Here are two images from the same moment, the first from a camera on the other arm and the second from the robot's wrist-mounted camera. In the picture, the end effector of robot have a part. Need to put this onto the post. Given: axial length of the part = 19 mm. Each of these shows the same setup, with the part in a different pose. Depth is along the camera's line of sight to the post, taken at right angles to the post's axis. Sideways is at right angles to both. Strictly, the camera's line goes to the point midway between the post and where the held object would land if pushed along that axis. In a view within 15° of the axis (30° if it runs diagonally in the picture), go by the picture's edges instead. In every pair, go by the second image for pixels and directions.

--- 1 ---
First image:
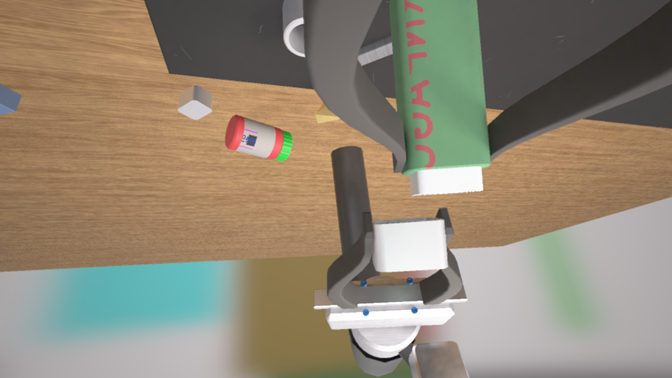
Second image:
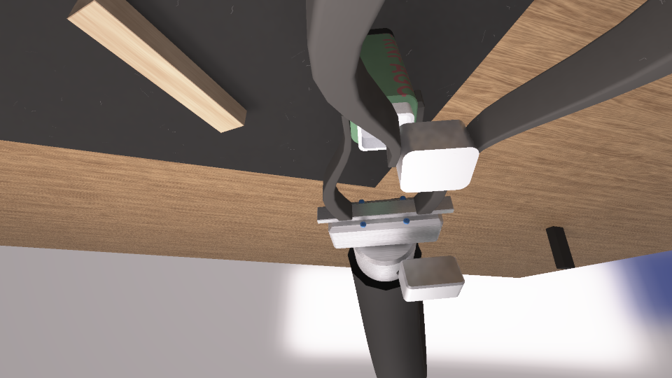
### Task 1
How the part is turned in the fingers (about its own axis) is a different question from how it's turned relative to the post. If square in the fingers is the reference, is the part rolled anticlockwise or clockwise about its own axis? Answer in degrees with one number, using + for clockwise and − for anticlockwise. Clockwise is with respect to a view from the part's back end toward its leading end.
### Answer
0
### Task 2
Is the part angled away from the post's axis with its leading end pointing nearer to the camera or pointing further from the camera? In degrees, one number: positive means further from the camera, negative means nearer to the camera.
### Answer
0
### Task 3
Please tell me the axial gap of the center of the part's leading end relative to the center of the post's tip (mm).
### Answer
10.5

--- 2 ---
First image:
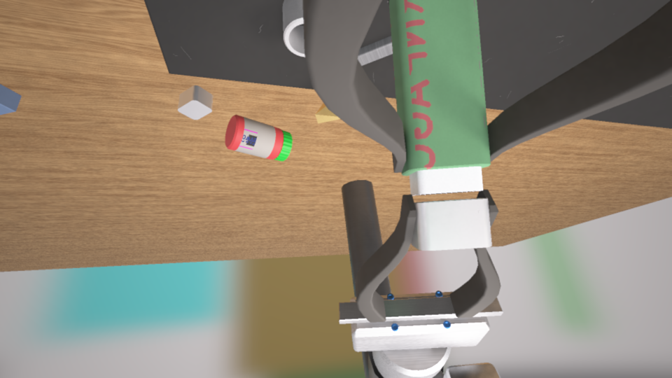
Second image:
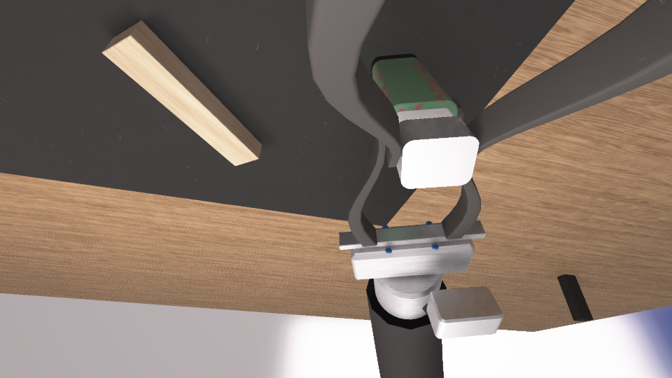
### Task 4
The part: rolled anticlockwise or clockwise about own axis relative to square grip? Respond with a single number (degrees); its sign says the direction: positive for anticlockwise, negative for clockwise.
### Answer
0
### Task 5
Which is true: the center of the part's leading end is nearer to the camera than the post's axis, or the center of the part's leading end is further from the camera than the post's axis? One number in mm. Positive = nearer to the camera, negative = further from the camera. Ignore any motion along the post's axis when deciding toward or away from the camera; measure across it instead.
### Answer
0.0
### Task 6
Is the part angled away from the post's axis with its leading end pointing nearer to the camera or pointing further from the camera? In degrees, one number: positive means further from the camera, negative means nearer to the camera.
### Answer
0
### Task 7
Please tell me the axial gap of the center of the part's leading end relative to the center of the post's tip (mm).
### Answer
3.1

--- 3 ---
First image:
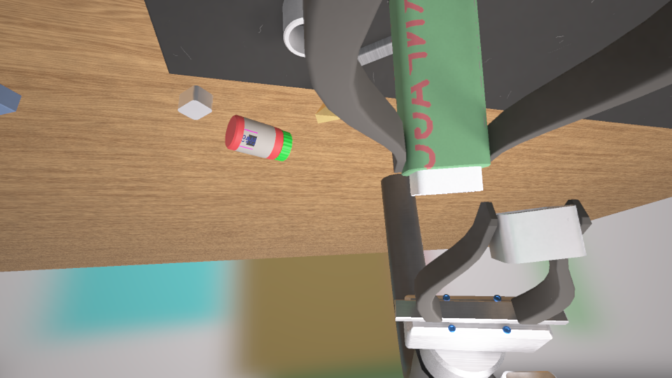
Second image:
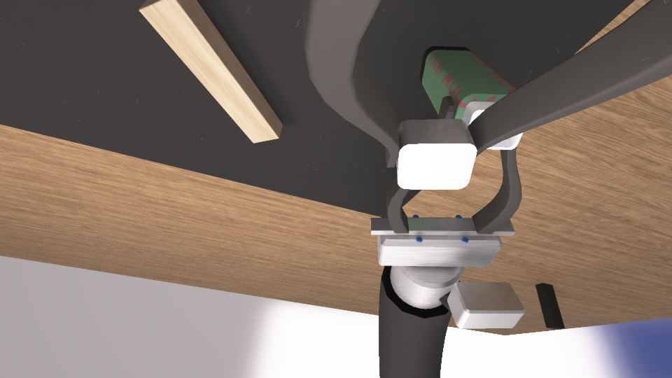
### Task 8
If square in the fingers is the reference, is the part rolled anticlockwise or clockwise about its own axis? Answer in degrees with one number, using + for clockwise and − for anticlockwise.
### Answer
0
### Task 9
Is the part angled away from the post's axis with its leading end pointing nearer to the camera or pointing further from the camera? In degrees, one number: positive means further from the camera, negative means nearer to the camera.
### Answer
0
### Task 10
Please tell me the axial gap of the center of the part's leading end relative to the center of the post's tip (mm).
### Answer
9.4

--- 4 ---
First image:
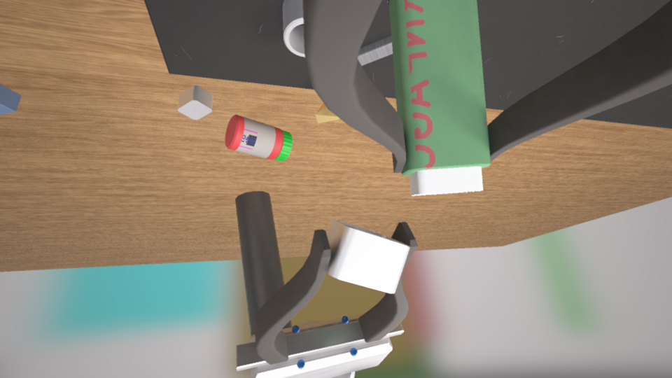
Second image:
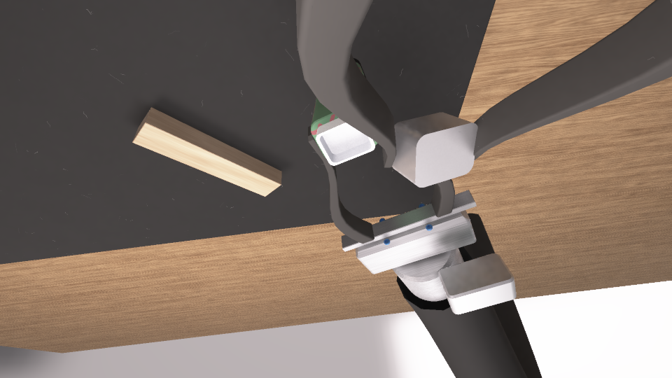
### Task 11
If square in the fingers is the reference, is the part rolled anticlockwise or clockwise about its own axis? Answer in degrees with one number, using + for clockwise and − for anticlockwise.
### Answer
-1
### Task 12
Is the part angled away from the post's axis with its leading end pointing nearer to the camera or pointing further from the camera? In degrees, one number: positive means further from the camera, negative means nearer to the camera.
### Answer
2
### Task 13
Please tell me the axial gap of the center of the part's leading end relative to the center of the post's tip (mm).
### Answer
14.0

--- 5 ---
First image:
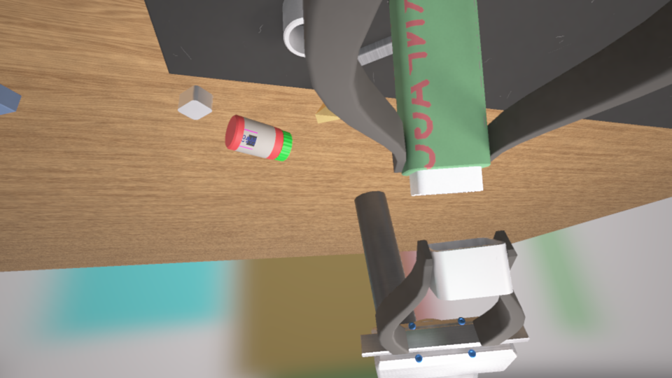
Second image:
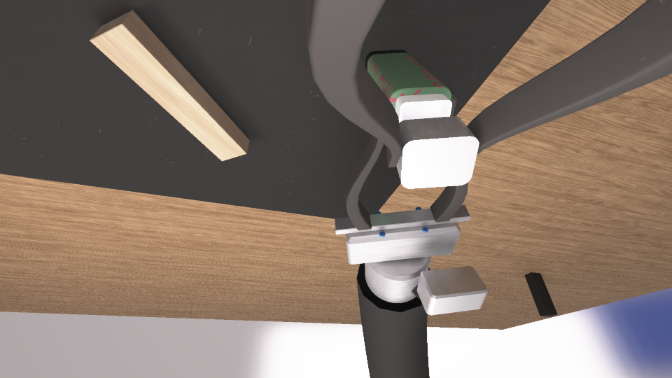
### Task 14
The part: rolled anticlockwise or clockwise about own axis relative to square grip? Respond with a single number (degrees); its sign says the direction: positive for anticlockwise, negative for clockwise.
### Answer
0
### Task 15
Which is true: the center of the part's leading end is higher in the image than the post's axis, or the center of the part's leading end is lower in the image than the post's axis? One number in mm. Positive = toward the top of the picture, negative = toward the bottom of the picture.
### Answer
-0.9
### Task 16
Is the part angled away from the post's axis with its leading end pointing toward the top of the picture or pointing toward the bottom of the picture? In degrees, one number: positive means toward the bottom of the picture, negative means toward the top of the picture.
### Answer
-1
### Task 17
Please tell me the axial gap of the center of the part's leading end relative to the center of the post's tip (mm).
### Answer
21.8
